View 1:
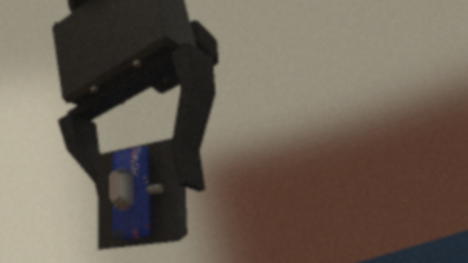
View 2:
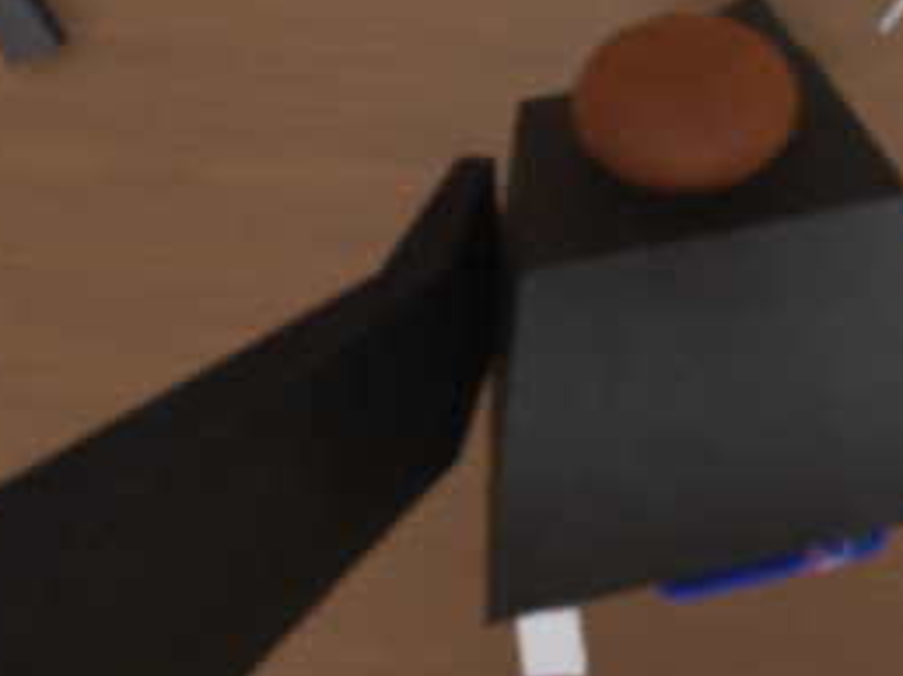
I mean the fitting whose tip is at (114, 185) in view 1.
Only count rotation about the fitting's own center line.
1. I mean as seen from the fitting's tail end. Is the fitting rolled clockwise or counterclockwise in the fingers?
counterclockwise

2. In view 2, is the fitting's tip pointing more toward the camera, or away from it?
away
